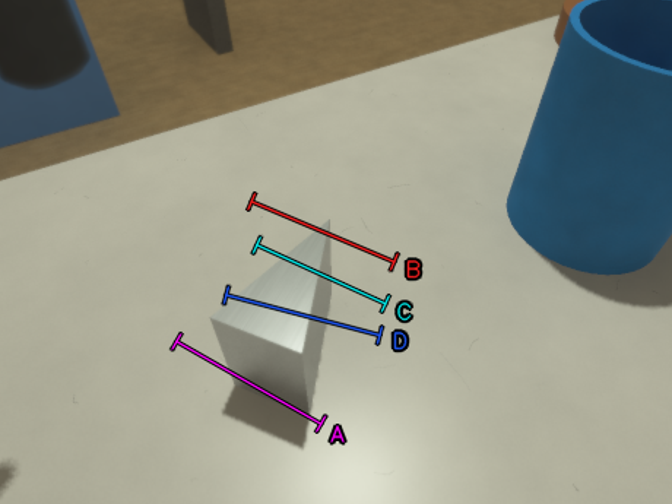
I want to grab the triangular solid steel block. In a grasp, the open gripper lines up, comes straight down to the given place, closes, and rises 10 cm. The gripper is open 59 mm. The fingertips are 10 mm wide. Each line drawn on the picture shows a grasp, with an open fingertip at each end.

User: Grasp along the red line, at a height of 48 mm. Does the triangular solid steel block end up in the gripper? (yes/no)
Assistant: no
